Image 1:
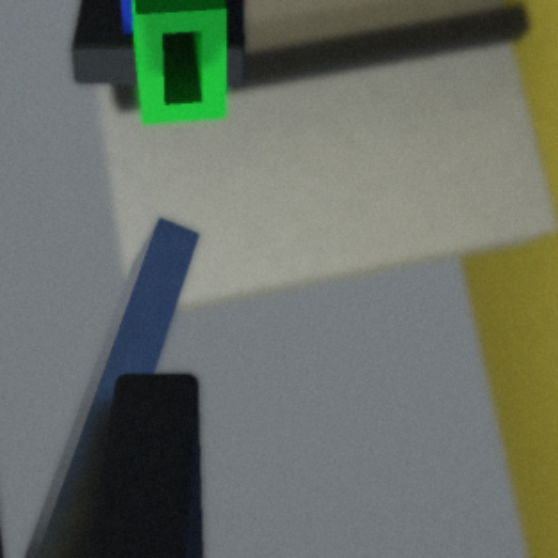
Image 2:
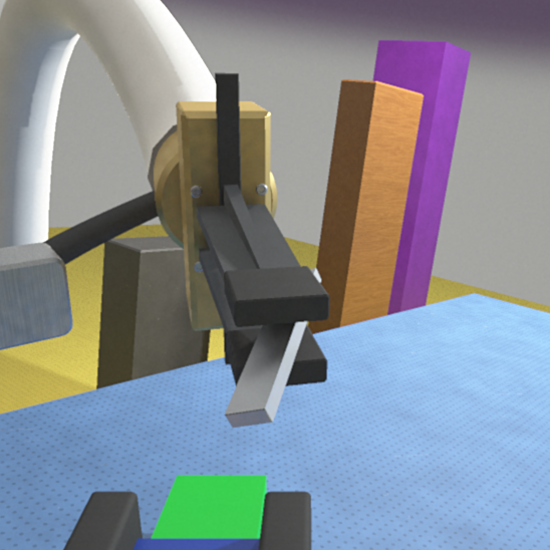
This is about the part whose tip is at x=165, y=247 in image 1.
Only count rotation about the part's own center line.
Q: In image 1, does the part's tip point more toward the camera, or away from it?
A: away
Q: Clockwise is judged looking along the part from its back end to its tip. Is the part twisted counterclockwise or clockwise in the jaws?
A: clockwise
